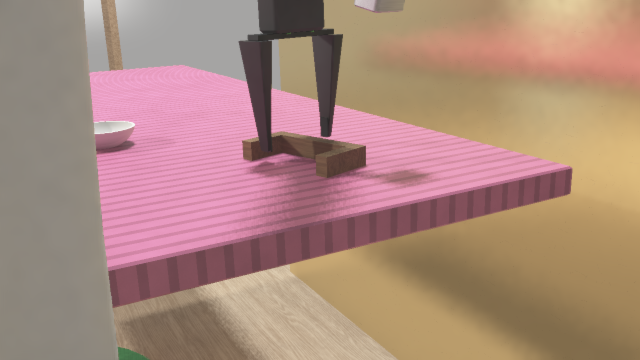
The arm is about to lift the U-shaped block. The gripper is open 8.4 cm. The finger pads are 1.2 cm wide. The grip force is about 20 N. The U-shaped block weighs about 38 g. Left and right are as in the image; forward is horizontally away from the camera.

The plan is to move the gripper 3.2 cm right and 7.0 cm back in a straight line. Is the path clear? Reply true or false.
true
